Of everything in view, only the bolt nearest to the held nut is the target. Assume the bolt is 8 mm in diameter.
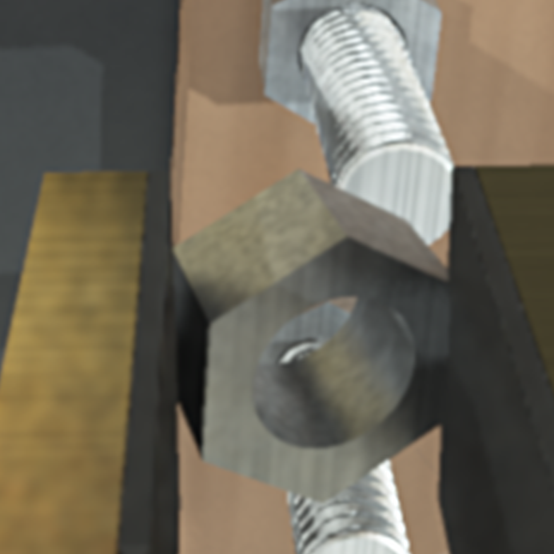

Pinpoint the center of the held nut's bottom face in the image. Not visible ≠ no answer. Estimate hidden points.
(286, 293)
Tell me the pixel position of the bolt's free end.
(399, 201)
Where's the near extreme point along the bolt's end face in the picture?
(387, 147)
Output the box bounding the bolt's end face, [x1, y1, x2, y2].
[337, 146, 461, 255]
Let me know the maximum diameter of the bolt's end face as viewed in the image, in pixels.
125 px
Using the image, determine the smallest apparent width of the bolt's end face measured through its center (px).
108 px
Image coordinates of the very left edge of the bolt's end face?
(339, 215)
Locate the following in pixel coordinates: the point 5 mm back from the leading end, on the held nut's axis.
(321, 351)
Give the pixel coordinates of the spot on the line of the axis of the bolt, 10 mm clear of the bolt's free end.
(431, 300)
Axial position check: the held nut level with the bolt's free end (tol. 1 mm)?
No
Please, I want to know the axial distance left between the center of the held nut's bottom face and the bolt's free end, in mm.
12 mm
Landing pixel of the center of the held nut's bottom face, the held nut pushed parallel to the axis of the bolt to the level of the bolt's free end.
(266, 169)
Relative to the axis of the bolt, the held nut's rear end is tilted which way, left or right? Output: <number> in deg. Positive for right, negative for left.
14.4
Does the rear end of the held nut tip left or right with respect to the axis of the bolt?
Right
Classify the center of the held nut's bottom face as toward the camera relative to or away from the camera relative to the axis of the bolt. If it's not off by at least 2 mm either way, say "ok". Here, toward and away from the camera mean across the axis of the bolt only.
Toward
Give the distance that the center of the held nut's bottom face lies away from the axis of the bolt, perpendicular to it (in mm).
9 mm
